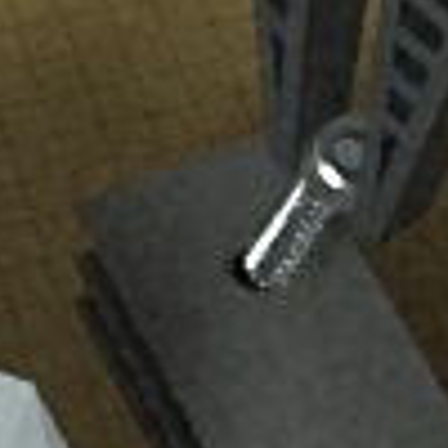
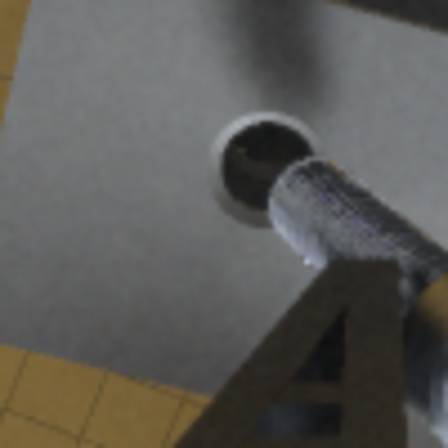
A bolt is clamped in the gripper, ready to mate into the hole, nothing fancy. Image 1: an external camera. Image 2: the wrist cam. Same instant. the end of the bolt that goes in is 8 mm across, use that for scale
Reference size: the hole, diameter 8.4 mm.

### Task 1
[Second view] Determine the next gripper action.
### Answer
Swing the bolt's back end 18.4° to the left and 3.4° further from the camera, pivoting on its tip. Shift the bolt 4.0 mm to the left and 0.7 mm nearer to the camera. Then slide it straight in.
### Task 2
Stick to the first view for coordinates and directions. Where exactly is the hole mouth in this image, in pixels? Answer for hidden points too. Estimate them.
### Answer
[258, 264]
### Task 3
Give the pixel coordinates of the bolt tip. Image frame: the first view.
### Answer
[270, 265]
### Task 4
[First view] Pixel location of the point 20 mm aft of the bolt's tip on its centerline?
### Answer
[306, 217]
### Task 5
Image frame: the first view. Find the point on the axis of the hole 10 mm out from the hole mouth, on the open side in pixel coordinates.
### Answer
[261, 226]
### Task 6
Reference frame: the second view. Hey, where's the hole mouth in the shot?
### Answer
[268, 171]
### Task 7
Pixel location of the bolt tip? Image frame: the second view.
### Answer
[312, 201]
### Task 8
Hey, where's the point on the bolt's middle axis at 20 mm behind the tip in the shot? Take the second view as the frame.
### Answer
[391, 270]
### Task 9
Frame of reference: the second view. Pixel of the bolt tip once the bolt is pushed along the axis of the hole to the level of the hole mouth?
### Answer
[313, 183]
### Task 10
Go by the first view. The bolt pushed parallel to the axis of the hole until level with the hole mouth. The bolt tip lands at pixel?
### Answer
[269, 284]
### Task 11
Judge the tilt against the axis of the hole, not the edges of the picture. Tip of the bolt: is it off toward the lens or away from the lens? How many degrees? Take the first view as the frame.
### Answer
Away from the lens, 12.9°
